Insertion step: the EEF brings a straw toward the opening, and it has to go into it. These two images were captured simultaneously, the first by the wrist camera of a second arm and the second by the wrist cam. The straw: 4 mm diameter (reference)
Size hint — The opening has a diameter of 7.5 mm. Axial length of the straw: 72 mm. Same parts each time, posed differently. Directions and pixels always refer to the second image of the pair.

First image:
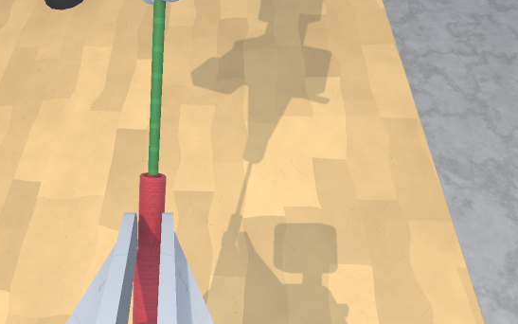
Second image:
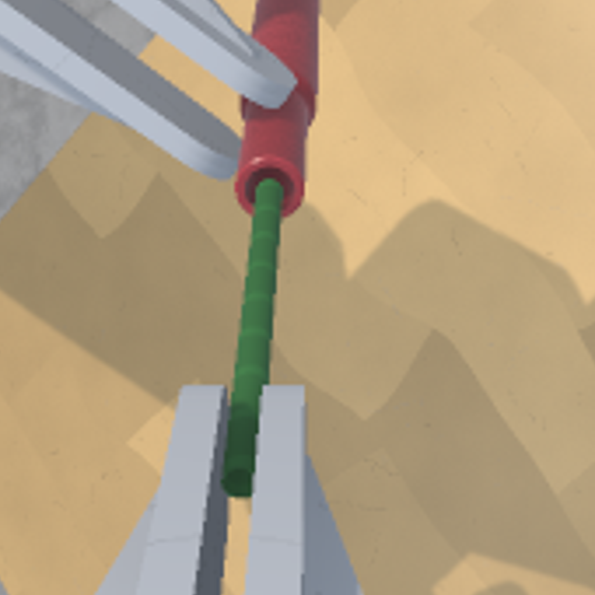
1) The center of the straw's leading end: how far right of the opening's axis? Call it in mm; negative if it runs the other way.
0.0

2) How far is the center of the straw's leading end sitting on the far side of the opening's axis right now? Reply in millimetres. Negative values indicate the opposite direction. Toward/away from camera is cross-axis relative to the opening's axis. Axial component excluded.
0.0

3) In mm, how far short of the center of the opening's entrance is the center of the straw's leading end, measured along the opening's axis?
0.5 mm

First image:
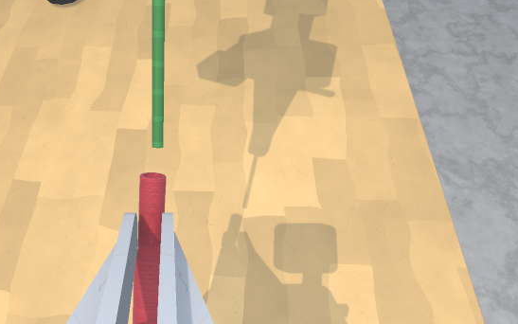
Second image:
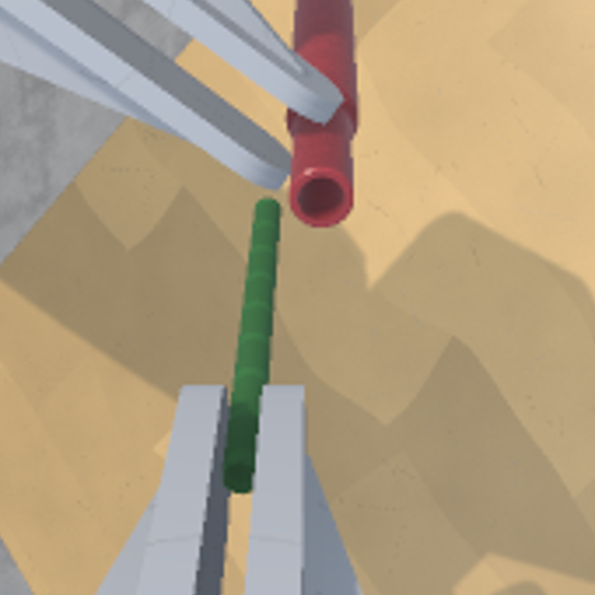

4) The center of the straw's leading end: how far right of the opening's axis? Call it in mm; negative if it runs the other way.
-8.2

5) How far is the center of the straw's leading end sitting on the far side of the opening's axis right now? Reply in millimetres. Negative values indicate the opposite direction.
-3.1

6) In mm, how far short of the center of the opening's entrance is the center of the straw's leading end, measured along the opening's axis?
12.5 mm

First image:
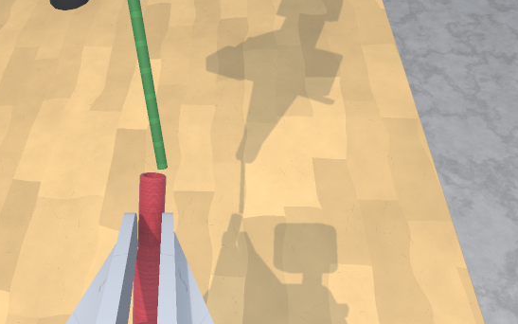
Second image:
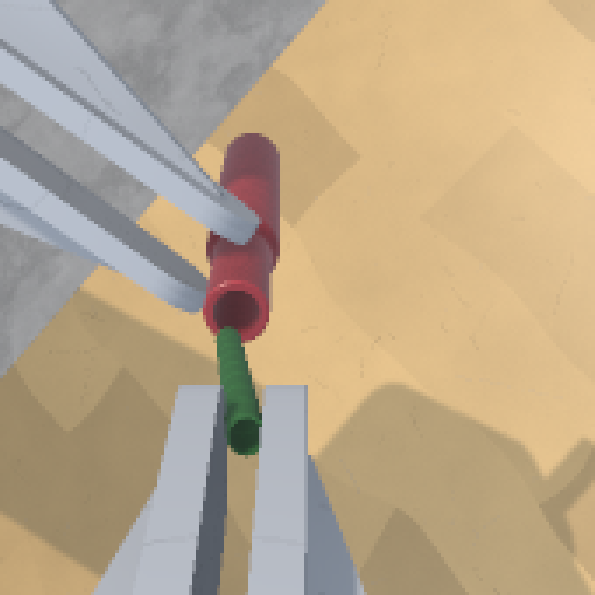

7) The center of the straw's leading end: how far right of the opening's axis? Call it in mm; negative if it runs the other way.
-0.8

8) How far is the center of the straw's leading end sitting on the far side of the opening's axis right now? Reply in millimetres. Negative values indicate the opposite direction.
3.6

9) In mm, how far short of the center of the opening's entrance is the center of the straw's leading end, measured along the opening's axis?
2.8 mm

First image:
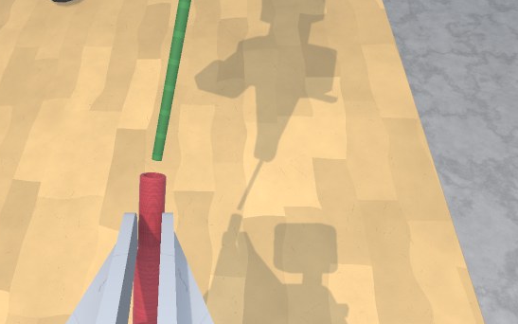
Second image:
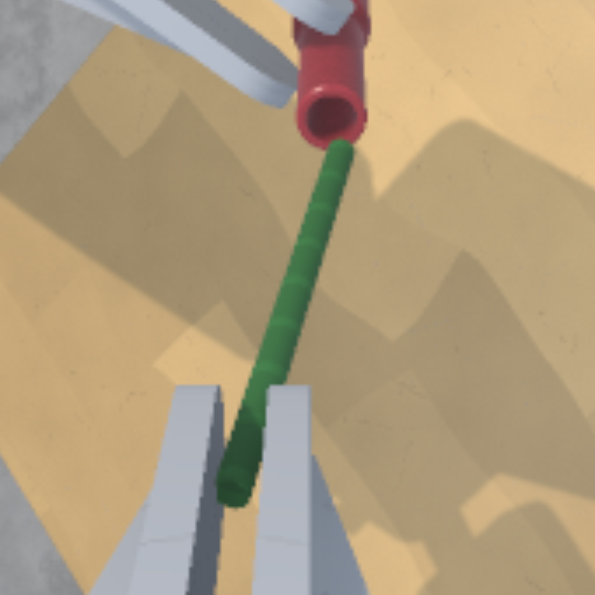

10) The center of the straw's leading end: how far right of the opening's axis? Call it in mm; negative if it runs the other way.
1.4

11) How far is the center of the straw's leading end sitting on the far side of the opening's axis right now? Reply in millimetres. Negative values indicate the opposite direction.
2.3

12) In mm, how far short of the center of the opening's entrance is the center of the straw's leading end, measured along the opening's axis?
5.8 mm
